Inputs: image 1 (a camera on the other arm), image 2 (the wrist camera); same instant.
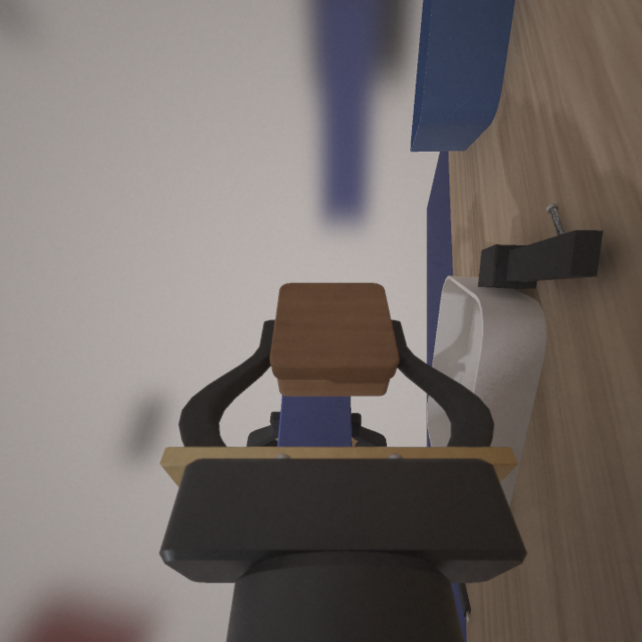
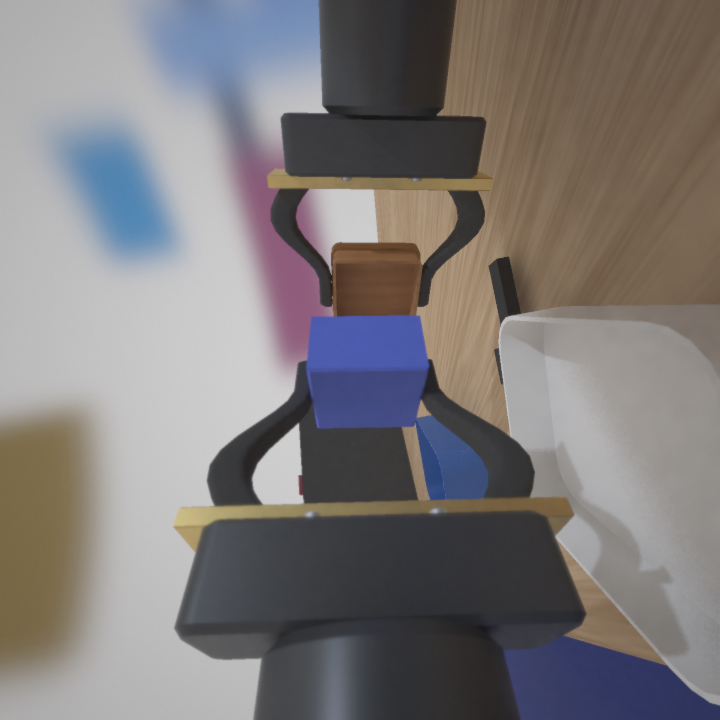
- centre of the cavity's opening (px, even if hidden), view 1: x=331, y=352
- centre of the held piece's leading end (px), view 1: x=315, y=415
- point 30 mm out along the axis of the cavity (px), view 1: x=330, y=385
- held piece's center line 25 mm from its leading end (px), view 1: x=316, y=425
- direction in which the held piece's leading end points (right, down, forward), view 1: [0.00, -0.51, -0.86]
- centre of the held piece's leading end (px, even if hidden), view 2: x=364, y=349
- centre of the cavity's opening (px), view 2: x=376, y=301
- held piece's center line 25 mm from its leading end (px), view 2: x=366, y=395
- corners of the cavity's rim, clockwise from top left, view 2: x=335, y=263, x=419, y=263, x=411, y=334, x=337, y=334
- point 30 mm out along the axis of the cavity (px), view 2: x=379, y=328
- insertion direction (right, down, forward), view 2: [-0.03, -0.61, 0.79]
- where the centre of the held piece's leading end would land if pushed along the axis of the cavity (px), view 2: x=361, y=292
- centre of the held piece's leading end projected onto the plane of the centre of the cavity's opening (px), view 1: x=314, y=361

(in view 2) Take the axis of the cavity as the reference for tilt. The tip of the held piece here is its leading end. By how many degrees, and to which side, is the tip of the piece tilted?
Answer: 2° to the right

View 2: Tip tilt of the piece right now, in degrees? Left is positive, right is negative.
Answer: -2°

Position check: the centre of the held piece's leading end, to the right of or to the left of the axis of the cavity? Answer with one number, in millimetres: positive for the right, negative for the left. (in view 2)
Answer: -8.1

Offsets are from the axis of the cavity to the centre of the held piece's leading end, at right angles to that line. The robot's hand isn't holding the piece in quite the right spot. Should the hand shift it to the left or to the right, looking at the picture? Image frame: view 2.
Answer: It should shift it to the right.

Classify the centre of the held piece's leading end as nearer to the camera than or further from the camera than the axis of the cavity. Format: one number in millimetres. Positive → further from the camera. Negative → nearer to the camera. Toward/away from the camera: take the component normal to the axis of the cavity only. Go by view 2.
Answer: -6.4

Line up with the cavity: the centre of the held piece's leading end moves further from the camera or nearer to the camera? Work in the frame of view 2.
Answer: further

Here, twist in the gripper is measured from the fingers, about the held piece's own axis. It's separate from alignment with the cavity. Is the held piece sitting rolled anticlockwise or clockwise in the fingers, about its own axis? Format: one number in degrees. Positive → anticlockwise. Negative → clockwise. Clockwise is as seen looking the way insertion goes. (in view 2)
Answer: 0

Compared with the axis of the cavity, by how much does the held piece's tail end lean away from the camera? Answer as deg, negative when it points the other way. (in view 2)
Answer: 13

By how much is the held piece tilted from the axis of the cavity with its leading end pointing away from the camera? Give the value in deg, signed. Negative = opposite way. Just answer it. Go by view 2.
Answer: -13
